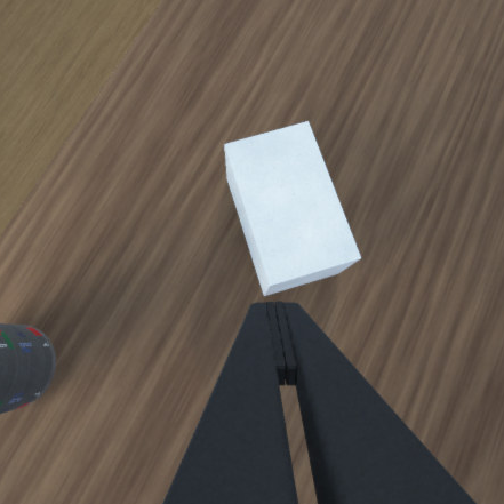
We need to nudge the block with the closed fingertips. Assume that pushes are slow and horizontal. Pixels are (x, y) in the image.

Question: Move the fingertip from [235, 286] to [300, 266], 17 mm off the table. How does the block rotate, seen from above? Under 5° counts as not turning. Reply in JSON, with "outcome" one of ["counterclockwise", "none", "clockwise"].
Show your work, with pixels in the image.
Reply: In the image, it goes mostly right.
The center of mass is at [285, 213]. Projected to the push's height, it's at [283, 217].
The push's line passes below the center of mass.
Pushing right, below the center of mass, turns it counterclockwise.
Answer: {"outcome": "counterclockwise"}
